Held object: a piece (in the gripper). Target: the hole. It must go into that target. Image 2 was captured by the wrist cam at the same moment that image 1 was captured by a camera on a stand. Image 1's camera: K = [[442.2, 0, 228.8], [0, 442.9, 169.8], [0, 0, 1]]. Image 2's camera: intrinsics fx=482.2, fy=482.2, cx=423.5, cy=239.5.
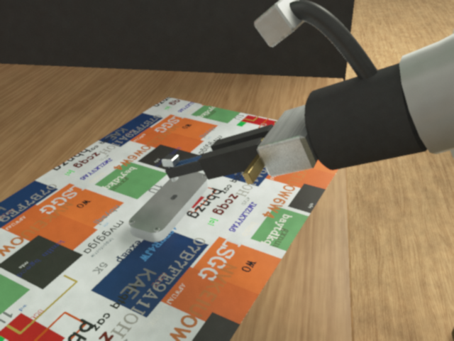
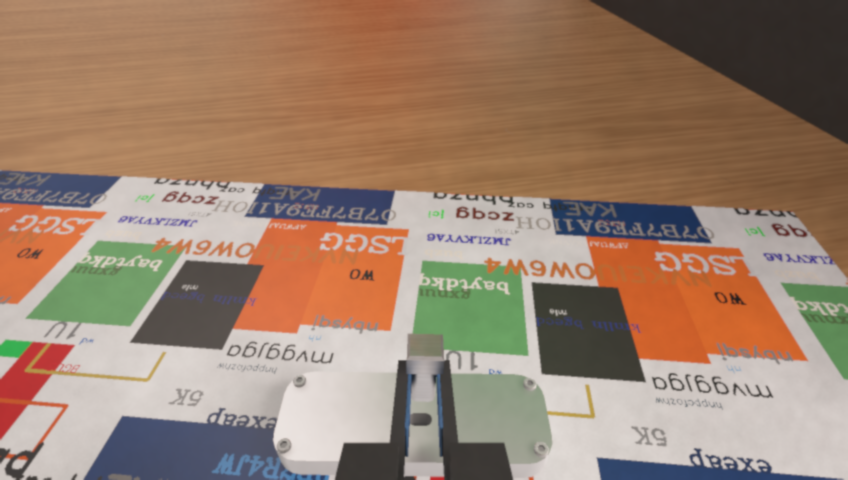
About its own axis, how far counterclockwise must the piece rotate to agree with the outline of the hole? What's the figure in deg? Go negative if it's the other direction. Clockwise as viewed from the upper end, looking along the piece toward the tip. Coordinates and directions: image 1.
-1
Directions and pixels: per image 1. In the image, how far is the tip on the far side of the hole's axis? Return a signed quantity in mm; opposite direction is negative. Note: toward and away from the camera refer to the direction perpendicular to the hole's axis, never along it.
-1.0
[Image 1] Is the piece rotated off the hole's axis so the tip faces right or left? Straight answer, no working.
right
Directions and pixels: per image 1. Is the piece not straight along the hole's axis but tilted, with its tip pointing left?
no
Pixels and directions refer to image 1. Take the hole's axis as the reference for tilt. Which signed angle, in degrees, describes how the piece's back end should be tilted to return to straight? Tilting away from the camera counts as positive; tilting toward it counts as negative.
-6°
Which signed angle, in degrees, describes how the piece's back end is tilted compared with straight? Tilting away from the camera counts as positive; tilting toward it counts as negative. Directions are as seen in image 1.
+6°
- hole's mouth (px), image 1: (173,197)
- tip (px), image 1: (175,179)
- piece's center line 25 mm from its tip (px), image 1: (170,158)
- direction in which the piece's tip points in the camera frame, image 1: [0.14, 0.88, 0.46]
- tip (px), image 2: (422,396)
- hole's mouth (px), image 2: (420,419)
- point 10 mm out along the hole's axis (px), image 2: (420,406)
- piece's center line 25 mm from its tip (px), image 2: (425,348)
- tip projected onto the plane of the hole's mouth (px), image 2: (422,427)
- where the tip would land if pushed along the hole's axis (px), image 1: (177,197)
